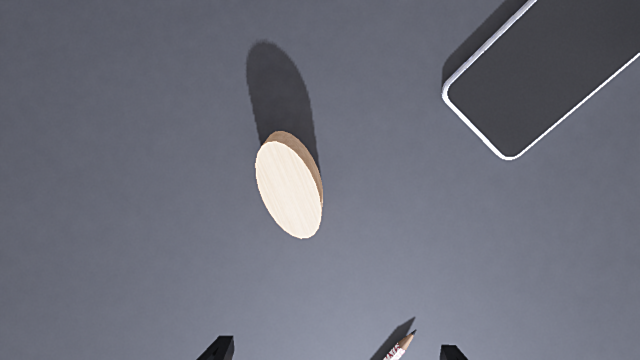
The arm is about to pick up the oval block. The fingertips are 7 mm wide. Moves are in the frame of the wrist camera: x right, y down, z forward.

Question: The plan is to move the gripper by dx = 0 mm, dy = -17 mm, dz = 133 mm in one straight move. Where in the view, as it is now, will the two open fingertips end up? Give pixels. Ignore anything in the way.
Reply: (276, 240) and (381, 243)

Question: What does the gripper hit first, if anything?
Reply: Nothing
